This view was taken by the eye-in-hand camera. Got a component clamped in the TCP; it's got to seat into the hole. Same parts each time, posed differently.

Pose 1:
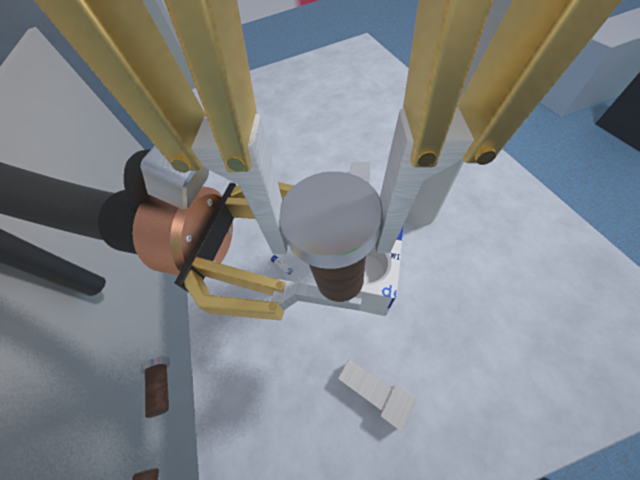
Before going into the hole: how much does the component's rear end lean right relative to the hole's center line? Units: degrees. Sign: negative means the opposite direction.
-2

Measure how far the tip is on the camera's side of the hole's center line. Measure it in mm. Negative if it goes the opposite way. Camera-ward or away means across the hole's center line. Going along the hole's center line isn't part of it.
16

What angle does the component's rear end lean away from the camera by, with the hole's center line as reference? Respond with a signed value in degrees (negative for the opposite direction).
-2

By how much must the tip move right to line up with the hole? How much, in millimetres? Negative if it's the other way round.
15

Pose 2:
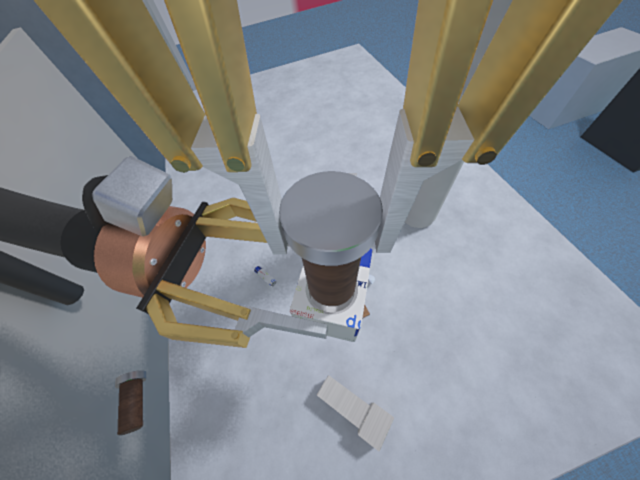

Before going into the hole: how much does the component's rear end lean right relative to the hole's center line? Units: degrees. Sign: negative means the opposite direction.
0

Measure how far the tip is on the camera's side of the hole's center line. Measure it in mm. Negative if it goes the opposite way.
0

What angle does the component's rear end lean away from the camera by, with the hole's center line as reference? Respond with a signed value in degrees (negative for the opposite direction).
0

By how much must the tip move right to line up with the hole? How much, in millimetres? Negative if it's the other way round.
0

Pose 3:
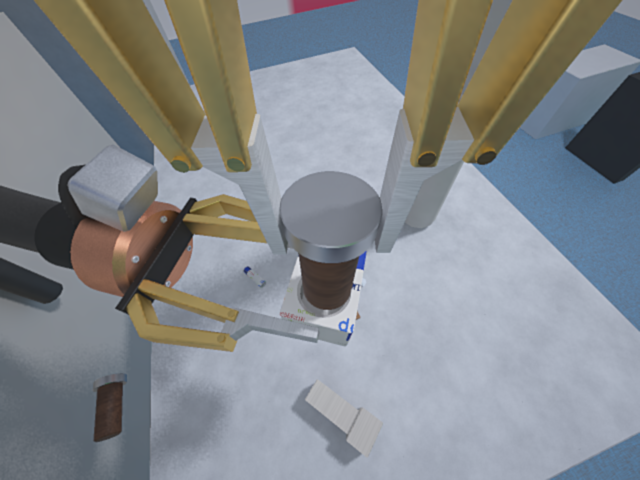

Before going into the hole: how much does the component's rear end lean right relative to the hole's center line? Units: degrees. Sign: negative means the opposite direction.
0

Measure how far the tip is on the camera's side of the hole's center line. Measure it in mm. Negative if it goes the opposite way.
-1

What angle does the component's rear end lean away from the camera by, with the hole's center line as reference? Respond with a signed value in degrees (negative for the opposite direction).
3

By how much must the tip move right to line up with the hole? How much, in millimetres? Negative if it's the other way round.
-2

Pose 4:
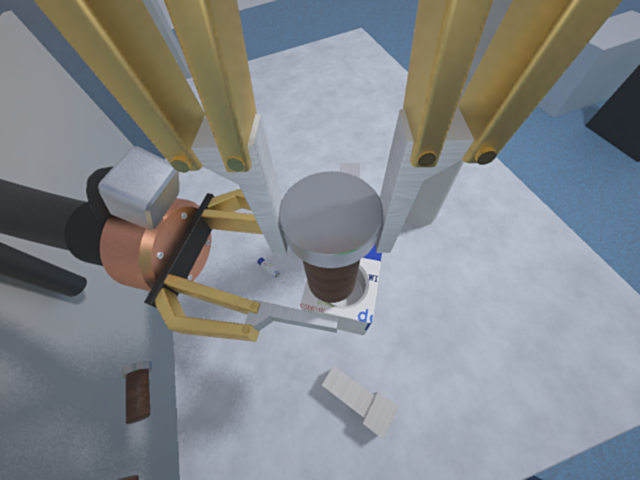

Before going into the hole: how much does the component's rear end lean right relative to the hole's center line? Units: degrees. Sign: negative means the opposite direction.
0

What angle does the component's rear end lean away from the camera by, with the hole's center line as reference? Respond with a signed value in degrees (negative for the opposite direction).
0

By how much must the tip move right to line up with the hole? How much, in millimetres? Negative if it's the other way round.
7
